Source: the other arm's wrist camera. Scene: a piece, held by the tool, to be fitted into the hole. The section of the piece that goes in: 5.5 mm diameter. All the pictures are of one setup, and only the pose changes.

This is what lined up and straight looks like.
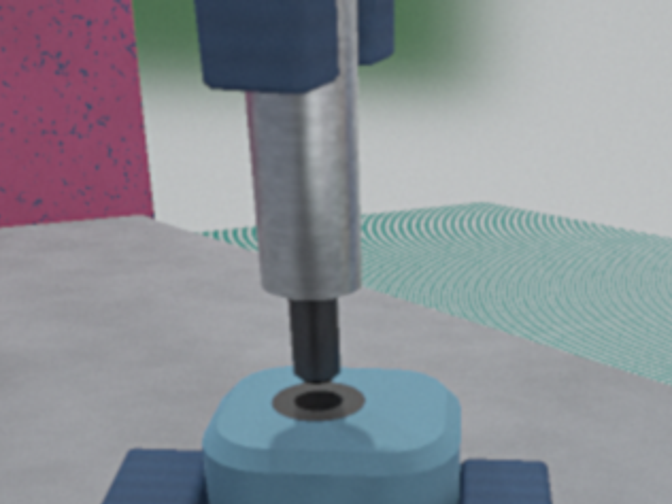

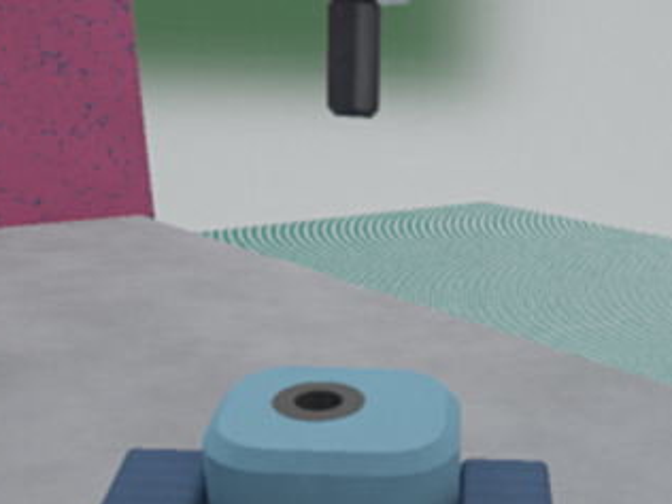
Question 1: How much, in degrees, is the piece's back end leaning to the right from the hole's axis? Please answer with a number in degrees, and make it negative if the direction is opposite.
3

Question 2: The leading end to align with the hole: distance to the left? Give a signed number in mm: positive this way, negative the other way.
5

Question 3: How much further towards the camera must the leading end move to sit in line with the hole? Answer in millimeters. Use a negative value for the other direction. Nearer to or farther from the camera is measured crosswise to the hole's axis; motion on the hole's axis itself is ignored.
5

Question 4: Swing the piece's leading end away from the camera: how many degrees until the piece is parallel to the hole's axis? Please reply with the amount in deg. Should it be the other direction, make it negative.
9

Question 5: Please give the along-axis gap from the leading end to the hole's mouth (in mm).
30

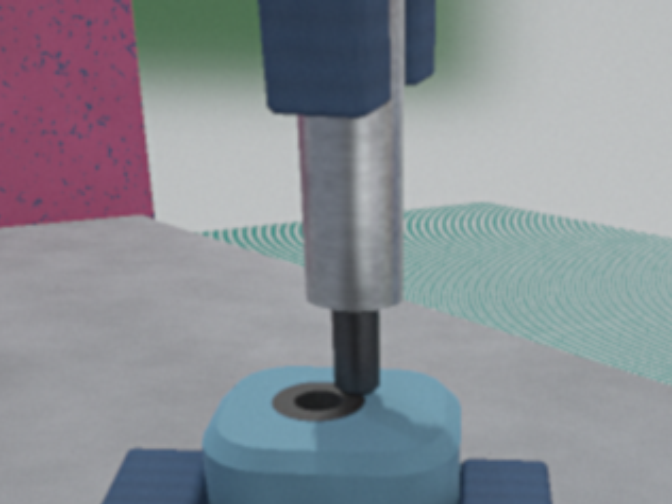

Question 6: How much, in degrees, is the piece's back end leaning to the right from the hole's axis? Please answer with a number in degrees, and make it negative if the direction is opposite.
0

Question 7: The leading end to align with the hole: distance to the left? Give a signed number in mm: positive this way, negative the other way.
5

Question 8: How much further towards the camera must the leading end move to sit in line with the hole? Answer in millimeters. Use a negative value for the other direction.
1

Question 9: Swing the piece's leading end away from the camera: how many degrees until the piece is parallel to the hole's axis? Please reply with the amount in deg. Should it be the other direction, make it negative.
4

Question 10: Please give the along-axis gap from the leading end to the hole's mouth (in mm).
1

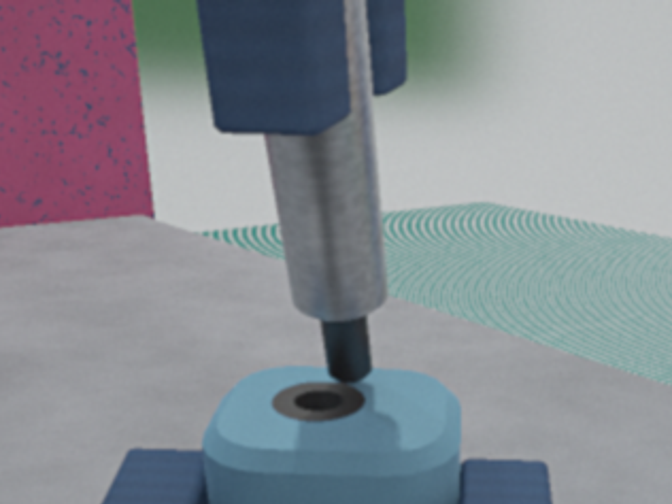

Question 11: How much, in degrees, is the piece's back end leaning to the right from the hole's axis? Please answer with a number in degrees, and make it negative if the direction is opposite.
-5

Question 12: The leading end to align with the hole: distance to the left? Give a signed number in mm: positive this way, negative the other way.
4

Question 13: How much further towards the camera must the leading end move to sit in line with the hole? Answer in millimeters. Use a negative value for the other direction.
5

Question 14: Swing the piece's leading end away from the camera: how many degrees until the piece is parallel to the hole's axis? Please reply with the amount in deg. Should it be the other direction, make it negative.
-12

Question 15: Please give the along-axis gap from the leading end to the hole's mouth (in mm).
1

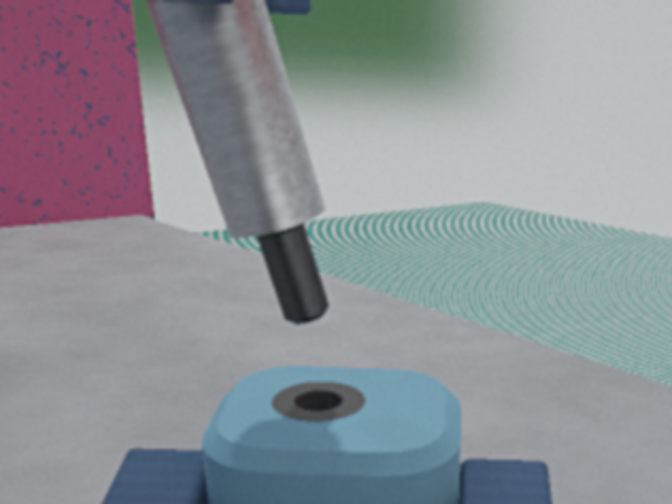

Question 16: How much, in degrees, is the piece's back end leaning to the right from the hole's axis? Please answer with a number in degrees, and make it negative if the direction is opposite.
-14

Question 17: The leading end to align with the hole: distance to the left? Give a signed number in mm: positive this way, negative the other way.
-1

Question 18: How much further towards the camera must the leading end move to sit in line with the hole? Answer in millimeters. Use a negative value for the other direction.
4

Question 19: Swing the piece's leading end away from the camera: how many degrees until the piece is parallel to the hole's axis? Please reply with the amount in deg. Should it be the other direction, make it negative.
5

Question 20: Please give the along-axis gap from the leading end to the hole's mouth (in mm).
9

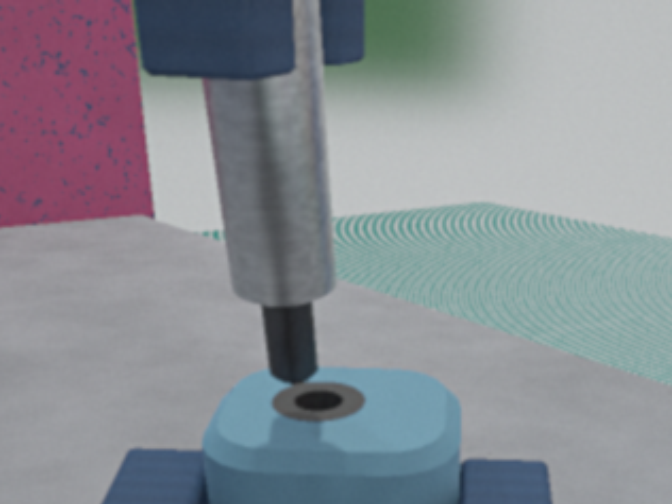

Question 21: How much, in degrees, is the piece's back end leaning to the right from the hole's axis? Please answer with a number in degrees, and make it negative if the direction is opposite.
-2

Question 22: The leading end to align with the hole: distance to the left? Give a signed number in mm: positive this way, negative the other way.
-3

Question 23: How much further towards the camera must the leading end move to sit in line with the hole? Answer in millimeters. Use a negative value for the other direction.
-1

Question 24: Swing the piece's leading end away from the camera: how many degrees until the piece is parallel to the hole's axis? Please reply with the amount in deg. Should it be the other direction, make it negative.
-6

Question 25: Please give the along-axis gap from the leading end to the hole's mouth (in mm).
4

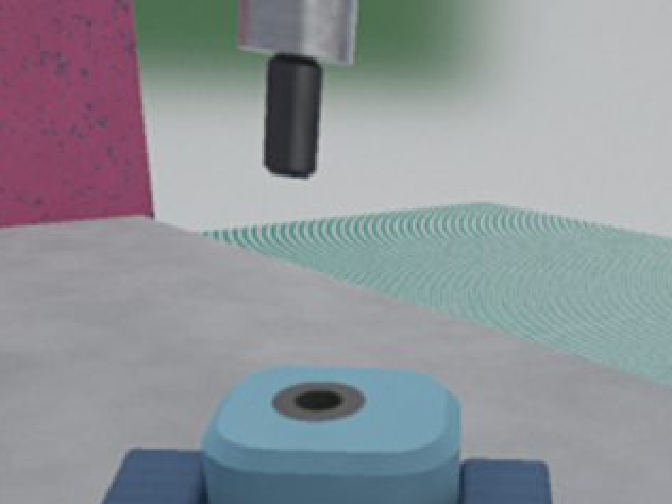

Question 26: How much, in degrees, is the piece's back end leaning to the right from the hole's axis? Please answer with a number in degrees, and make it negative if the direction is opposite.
7

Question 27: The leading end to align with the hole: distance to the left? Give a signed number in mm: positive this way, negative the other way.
-2

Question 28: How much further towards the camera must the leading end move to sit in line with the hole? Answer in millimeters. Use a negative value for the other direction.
1

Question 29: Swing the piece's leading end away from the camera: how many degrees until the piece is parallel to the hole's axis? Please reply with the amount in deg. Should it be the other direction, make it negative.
8

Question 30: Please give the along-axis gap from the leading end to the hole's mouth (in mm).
25

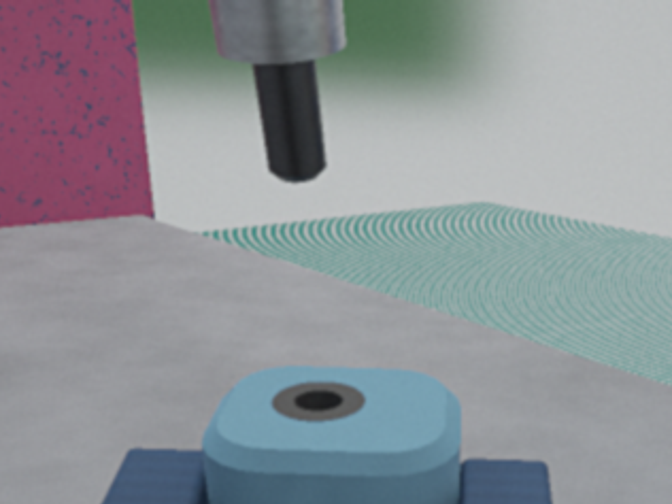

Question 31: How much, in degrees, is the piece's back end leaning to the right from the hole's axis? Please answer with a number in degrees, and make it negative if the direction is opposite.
-4

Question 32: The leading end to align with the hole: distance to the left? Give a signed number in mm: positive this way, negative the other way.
-1

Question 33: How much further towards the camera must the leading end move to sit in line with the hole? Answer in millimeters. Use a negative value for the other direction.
-7

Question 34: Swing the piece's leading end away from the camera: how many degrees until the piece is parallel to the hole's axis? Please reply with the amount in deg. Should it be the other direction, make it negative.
-8

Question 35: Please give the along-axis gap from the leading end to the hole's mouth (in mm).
27
